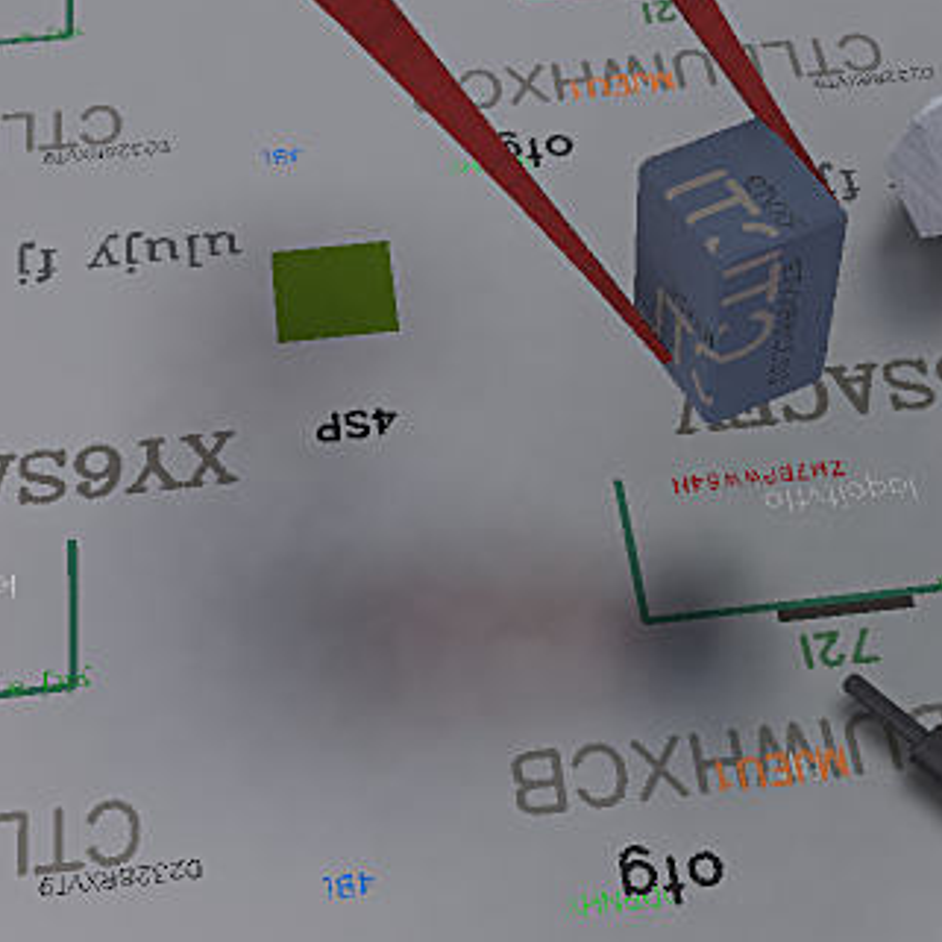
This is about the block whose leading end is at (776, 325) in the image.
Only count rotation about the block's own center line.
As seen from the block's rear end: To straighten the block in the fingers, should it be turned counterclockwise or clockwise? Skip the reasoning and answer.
Clockwise

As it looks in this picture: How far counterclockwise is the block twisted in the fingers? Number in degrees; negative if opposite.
-28

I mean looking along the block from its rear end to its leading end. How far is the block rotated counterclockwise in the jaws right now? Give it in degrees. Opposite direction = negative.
28
